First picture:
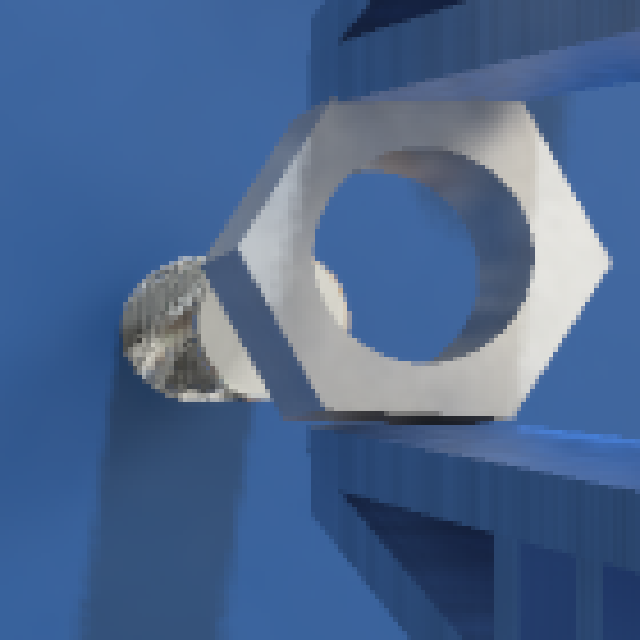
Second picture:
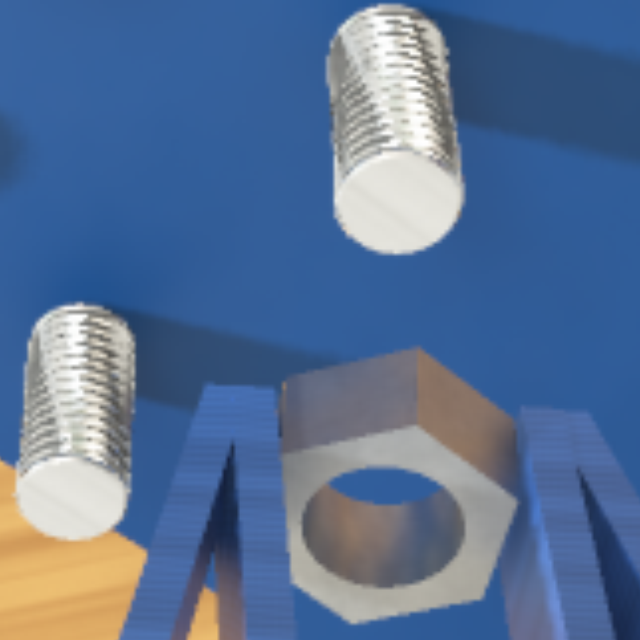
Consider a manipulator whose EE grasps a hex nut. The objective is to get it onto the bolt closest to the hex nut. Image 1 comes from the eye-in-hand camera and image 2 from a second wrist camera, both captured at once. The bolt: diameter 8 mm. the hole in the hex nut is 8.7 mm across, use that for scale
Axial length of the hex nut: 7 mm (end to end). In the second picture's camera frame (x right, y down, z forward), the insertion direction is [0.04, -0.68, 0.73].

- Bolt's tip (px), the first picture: x=272, y=322
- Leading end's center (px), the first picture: x=374, y=273
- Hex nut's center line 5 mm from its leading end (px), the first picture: x=410, y=260
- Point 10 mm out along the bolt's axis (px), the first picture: x=329, y=317
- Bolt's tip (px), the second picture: x=399, y=205
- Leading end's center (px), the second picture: x=386, y=446
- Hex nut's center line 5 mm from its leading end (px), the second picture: x=383, y=506
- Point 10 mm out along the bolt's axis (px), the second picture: x=408, y=305
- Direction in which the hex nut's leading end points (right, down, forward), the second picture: [0.11, -0.68, 0.73]
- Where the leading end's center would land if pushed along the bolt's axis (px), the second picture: x=370, y=219
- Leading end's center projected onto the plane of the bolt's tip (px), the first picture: x=246, y=290
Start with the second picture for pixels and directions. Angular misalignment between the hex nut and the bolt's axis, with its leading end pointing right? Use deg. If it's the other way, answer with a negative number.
+4
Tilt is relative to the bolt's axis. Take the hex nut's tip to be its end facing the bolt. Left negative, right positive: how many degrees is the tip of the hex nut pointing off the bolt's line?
4°
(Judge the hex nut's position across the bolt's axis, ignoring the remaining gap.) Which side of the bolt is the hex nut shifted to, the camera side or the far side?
The far side, 0.8 mm.
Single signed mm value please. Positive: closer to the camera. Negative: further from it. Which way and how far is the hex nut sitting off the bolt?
-0.8
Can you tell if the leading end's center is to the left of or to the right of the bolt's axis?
Left
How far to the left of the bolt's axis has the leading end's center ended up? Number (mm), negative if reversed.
+1.8
